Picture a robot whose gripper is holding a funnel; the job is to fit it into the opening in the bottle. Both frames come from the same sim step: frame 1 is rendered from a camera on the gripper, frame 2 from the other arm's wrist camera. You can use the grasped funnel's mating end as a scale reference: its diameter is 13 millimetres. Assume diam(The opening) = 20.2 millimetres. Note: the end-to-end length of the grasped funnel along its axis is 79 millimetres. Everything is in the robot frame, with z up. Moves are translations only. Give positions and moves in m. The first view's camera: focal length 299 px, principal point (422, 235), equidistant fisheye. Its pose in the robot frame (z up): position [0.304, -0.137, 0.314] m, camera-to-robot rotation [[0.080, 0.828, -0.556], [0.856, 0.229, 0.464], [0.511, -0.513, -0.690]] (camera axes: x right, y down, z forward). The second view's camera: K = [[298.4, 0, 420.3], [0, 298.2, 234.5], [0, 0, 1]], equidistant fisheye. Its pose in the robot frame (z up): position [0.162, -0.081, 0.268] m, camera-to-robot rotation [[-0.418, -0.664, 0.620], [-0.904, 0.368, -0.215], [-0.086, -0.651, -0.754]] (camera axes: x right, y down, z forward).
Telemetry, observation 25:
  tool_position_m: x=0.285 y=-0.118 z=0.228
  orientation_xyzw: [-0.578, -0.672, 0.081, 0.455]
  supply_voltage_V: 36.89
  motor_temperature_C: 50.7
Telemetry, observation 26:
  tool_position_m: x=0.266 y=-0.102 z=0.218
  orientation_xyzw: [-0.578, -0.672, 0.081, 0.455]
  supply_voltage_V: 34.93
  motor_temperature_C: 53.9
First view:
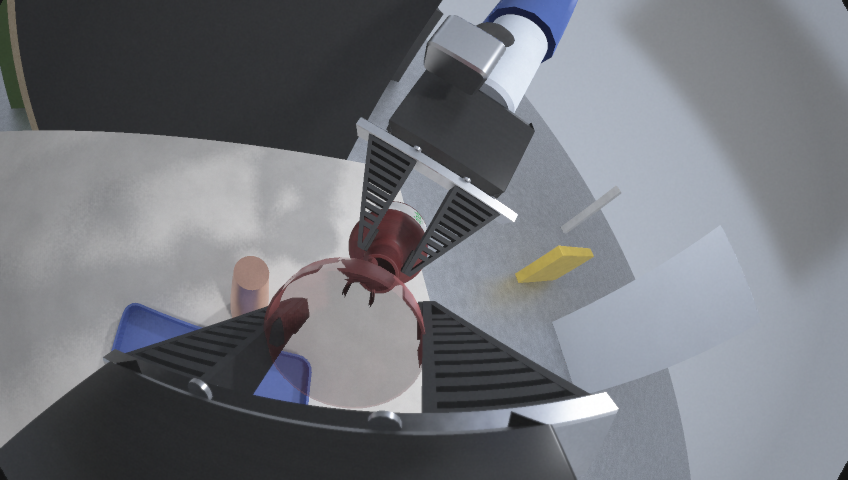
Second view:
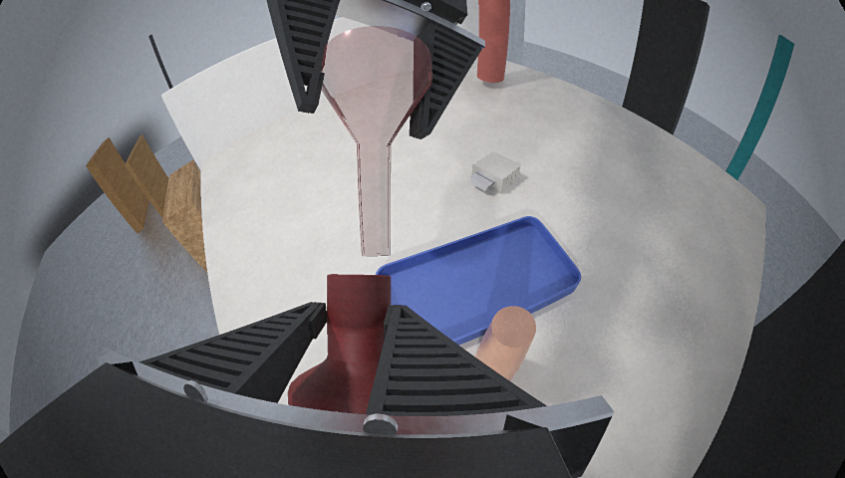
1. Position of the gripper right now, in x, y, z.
x=0.266 y=-0.102 z=0.218
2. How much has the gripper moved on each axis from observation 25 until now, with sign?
x=-0.019 y=0.016 z=-0.010
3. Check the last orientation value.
[-0.578, -0.672, 0.081, 0.455]
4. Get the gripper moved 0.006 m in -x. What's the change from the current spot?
x=-0.006 y=0.000 z=0.000
